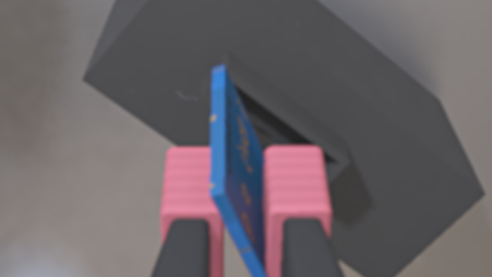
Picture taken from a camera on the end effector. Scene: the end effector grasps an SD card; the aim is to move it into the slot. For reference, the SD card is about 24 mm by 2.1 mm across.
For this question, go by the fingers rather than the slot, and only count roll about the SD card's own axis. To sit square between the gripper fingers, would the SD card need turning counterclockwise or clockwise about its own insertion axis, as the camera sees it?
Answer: Clockwise
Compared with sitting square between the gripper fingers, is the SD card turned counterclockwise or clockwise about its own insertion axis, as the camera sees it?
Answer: Counterclockwise
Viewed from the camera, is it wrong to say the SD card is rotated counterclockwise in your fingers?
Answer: No
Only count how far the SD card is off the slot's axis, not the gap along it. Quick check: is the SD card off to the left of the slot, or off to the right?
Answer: It's off to the left.
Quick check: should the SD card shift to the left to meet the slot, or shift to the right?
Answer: It should shift to the right.
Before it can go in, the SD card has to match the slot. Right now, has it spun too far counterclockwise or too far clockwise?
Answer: clockwise
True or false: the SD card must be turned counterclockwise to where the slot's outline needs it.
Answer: True
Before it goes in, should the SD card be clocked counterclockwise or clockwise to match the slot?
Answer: counterclockwise
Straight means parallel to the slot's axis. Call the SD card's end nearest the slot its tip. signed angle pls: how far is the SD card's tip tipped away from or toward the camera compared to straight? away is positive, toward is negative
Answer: -8°
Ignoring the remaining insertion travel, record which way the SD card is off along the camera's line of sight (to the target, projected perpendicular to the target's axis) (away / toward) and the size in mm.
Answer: Toward, 4.7 mm
